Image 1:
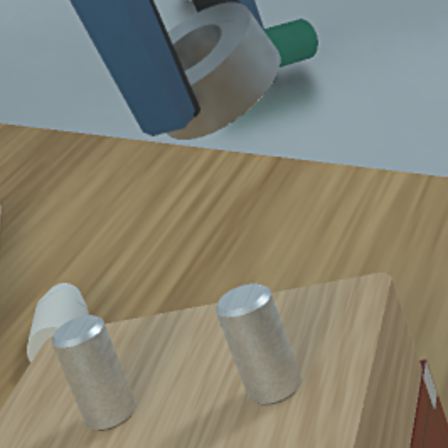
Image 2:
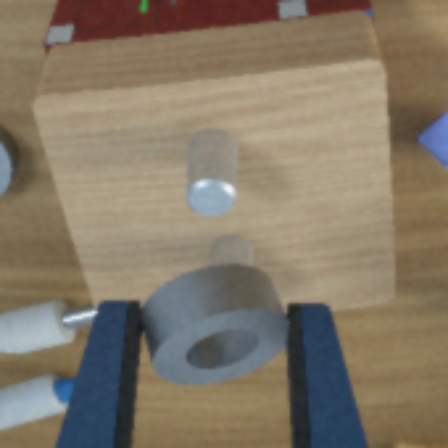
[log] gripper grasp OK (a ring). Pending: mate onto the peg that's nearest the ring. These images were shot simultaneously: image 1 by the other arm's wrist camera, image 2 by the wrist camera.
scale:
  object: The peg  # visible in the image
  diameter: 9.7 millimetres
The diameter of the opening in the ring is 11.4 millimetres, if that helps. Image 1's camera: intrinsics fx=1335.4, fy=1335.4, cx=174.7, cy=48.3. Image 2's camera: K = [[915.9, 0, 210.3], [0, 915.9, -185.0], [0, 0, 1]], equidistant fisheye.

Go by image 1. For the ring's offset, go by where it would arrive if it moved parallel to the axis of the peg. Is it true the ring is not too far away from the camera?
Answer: Yes
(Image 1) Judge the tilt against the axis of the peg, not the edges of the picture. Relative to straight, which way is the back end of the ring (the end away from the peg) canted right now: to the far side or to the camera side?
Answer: Camera side
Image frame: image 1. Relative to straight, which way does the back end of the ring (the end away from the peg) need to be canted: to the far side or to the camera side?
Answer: Far side
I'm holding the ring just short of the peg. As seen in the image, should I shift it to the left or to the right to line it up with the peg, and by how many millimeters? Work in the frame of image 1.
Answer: To the left, 8.3 mm
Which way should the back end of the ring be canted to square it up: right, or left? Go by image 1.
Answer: It should be canted right.
